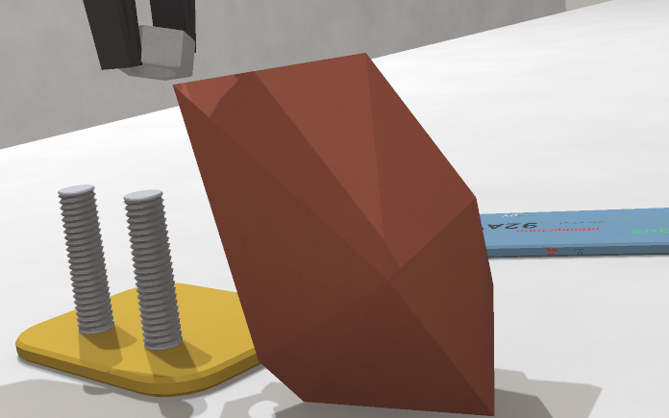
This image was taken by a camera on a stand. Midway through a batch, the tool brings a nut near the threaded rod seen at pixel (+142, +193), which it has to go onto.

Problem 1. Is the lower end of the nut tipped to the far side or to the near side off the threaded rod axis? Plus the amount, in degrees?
17 deg to the near side
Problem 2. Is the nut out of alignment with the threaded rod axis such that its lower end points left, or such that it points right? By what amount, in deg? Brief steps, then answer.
Lower end at [153, 71]
10 mm back along its center line: [158, 19]
If it were straight, that would be at [146, 17]
The difference has a component of 12.0 px right
At about 5.44 px/mm, that's 12.0 / 5.44 = 2.2 mm
Its rear end leans asin(2.2 / 10) = 13° that way, so its lower end points left
Answer: 13 deg left
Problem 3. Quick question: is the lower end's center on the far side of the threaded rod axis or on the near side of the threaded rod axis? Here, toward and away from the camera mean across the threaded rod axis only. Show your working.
Lower end at [153, 71], threaded rod at [142, 193]
Gap along the axis ≈ 23.8 mm
Pushed straight on, it lands at [170, 197]
Its miss has a component of 7.4 px to the near side
Scale that way ≈ 0.99 px/mm
Offset = 7.4 / 0.99 = 7.5 mm
Answer: near side
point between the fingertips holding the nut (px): [150, 61]
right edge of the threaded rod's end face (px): [162, 191]
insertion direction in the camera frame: [0.12, 0.98, 0.15]
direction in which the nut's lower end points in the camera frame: [-0.08, 0.98, -0.15]
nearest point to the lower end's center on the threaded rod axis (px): [126, 72]
